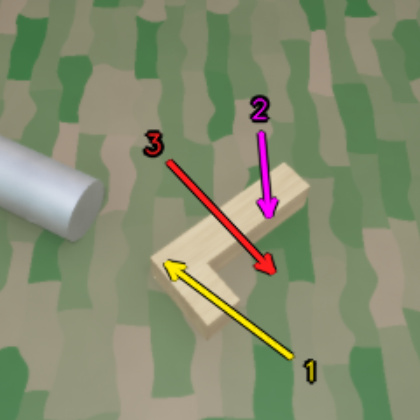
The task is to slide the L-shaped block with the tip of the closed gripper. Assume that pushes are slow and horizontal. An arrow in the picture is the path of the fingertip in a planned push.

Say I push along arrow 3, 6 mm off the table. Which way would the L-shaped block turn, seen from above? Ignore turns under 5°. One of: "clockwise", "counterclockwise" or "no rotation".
clockwise
